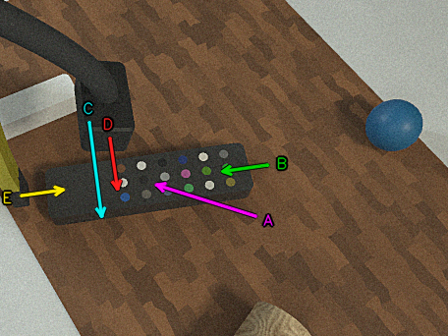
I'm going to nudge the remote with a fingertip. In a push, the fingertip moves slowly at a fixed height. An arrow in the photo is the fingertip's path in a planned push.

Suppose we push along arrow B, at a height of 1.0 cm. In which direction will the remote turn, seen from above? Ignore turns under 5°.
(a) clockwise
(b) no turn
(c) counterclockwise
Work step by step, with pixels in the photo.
The push goes from (267, 165) to (222, 171).
In the photo, it goes mostly left.
The center of mass is at (149, 183).
The push's line passes through the center of mass.
Pushing left, through the center of mass, slides it with almost no turn.
Answer: b
